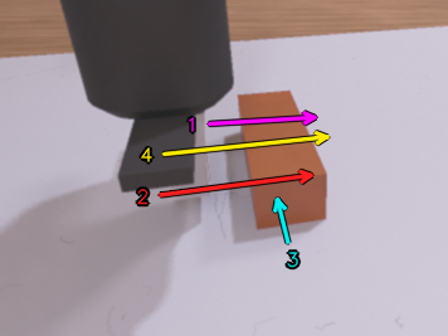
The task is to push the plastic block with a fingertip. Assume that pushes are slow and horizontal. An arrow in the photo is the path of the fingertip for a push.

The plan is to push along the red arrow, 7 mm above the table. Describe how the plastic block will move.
It slides, and turns counterclockwise by about 40° (seen from above).
